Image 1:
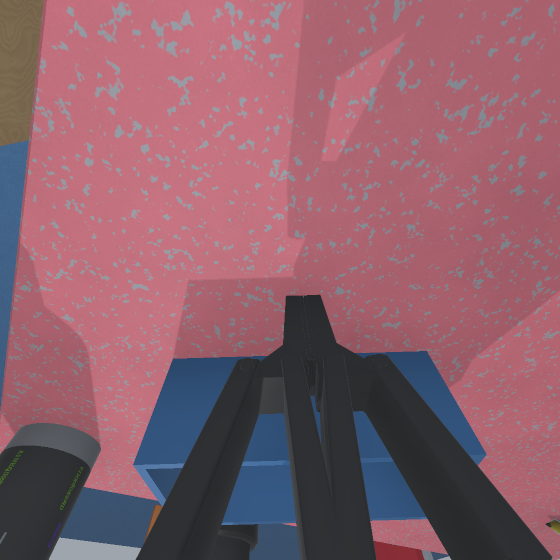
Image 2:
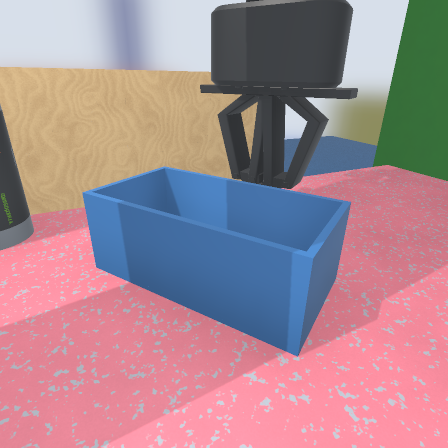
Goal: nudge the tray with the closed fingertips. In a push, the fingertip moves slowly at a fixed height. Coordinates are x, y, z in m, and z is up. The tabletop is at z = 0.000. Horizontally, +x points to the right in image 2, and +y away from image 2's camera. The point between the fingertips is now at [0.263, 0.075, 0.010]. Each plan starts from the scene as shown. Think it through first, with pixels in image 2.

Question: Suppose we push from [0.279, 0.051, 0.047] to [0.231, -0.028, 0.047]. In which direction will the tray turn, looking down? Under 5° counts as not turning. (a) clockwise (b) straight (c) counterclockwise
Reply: Center of mass: [213, 245]
Path: [291, 188] to [229, 235]
Looking along the push, its line passes 0.026 m left of the center of mass.
Pushing on the left turns it clockwise.
Answer: a

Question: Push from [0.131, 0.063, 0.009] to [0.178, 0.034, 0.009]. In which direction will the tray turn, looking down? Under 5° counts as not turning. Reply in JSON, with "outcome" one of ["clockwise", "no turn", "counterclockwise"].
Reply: Center of mass: [213, 245]
Path: [105, 224] to [154, 241]
The line of the push goes through the center of mass.
That leaves almost no lever to turn it.
Answer: {"outcome": "no turn"}

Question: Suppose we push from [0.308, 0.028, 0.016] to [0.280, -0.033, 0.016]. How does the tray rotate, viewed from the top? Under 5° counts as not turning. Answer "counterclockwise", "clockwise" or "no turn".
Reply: Center of mass: [213, 245]
Path: [332, 240] to [317, 292]
Looking along the push, its line passes 0.069 m left of the center of mass.
Pushing on the left turns it clockwise.
Answer: clockwise
